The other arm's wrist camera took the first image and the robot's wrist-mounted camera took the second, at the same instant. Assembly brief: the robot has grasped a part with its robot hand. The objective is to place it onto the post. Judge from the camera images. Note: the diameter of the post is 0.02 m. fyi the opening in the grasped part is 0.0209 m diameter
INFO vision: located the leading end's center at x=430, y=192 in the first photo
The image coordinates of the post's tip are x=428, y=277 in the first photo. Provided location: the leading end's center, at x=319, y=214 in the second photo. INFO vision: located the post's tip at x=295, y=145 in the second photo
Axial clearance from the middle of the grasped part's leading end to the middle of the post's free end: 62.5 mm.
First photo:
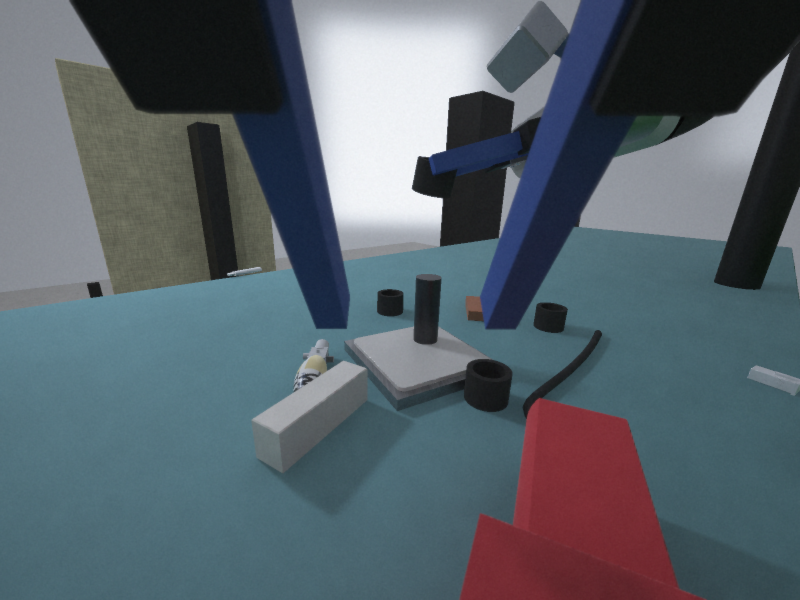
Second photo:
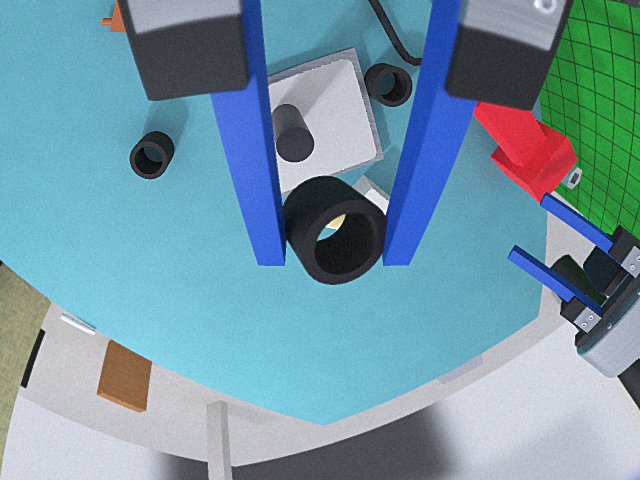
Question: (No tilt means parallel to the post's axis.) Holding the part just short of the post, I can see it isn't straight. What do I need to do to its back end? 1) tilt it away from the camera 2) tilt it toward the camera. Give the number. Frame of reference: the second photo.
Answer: 1

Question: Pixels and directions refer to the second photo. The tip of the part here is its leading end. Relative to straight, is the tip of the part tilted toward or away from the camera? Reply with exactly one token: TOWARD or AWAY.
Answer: AWAY

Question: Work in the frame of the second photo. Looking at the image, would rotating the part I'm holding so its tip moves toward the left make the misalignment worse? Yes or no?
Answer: Yes

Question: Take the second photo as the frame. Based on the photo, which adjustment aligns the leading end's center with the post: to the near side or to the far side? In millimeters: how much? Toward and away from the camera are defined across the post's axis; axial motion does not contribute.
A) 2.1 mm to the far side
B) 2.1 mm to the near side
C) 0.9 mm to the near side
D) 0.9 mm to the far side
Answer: B
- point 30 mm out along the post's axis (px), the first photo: x=430, y=238
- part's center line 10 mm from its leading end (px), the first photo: x=434, y=178
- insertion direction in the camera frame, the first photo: [-0.03, 0.95, 0.32]
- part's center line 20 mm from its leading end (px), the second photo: x=345, y=242
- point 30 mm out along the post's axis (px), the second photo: x=303, y=169
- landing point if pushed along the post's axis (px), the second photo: x=296, y=148
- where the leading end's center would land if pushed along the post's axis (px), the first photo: x=426, y=277
